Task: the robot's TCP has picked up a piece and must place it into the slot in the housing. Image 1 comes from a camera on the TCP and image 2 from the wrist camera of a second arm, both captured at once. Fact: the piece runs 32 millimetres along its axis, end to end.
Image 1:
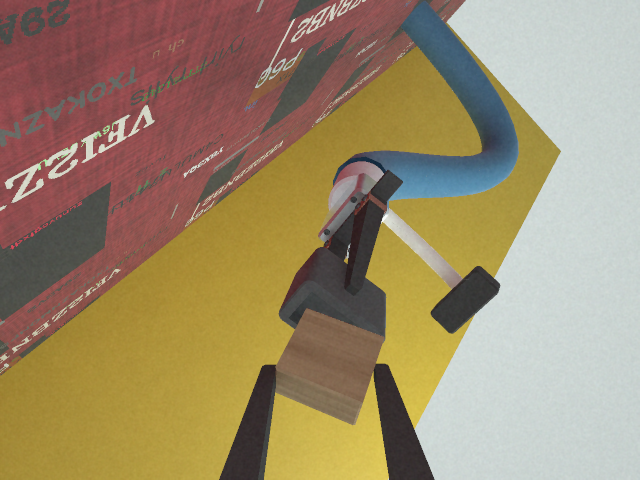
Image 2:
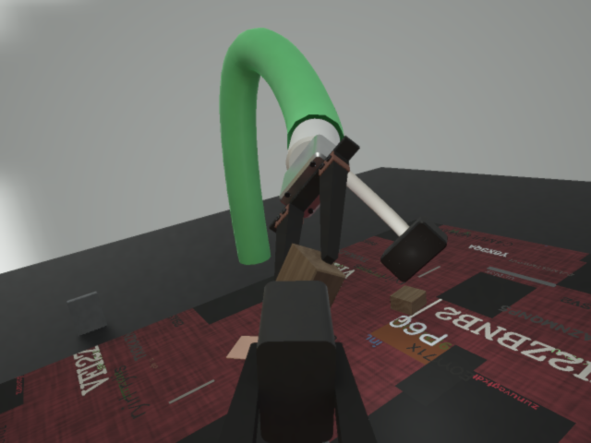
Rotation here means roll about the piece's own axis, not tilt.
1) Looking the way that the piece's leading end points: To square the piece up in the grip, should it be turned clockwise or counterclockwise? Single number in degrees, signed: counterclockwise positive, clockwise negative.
7
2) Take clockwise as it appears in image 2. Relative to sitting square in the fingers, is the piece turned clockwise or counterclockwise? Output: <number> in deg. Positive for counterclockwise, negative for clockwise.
7
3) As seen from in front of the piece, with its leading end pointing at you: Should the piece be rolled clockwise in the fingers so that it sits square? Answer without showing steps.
Yes
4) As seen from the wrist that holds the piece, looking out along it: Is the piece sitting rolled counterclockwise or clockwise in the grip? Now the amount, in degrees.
7 degrees clockwise
